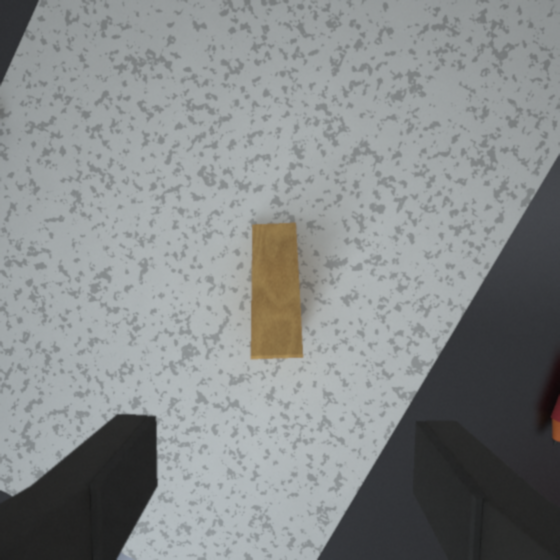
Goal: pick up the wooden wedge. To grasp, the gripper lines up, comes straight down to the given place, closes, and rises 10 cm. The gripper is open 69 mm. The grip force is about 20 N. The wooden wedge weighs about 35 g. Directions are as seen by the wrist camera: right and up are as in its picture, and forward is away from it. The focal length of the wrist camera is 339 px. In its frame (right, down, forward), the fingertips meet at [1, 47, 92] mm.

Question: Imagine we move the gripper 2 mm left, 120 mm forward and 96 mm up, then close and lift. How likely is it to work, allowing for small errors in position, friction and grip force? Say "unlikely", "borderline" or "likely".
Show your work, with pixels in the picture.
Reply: Open fingertips: [223, 200] and [334, 200]
Their height above the table: 17 mm
Way in: clear.
Between the pads: nothing. They close 27 mm to the side of it.
Answer: unlikely

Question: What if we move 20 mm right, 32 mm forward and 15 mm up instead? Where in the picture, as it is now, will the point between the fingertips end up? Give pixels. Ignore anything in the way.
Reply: [339, 366]

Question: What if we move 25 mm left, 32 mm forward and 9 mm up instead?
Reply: [215, 383]

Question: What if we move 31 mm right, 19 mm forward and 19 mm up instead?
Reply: [379, 364]

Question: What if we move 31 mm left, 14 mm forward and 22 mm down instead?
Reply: [184, 502]

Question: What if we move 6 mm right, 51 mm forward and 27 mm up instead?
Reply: [297, 328]

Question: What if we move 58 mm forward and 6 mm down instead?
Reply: [282, 399]
